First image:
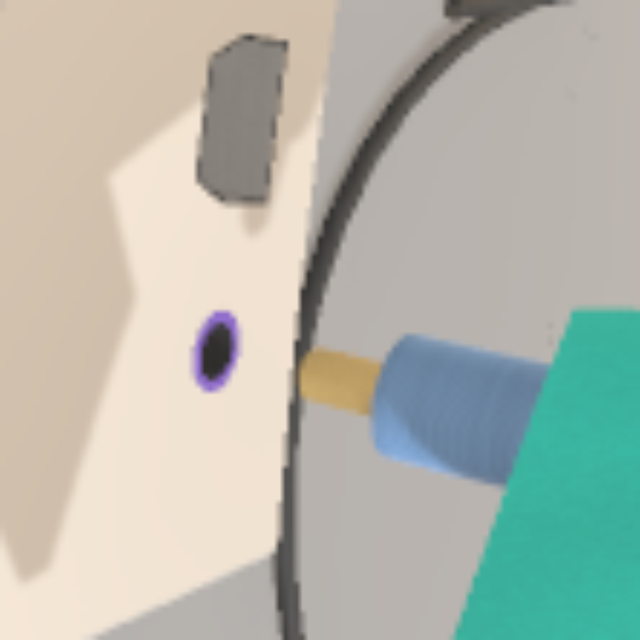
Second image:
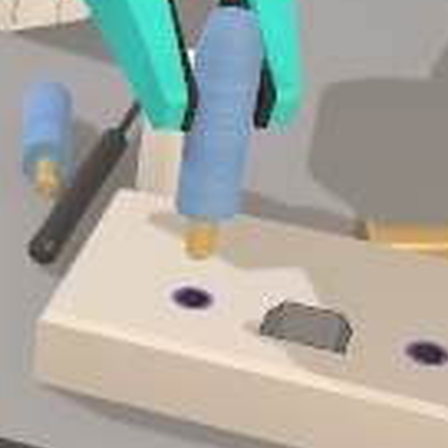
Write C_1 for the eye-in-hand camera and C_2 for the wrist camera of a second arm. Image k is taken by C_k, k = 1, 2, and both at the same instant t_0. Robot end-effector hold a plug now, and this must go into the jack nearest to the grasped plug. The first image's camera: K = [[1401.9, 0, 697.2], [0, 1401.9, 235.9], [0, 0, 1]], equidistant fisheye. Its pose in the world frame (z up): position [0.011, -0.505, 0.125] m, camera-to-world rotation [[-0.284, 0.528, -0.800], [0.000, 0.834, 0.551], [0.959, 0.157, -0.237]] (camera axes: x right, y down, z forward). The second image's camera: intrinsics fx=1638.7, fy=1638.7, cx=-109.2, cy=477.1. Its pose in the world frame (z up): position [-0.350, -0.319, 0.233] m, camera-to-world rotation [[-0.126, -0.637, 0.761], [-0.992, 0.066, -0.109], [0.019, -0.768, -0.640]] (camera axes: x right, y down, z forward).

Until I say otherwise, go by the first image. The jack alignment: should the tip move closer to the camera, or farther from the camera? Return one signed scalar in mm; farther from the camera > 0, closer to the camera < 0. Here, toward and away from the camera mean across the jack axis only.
-0.5
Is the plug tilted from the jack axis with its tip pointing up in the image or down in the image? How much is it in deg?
up, 1 degree
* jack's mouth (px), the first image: (216, 351)
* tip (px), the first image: (306, 372)
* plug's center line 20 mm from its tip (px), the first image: (485, 416)
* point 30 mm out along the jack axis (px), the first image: (479, 411)
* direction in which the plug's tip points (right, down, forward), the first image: [-0.95, -0.17, 0.26]
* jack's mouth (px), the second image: (192, 298)
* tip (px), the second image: (198, 255)
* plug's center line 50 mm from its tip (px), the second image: (234, 16)
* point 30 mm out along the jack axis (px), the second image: (213, 168)
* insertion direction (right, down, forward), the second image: [-0.02, 0.77, 0.64]
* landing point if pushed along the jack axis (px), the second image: (191, 299)
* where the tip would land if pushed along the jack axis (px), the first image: (219, 351)
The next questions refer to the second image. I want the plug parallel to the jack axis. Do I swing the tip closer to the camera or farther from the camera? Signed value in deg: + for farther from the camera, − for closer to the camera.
2
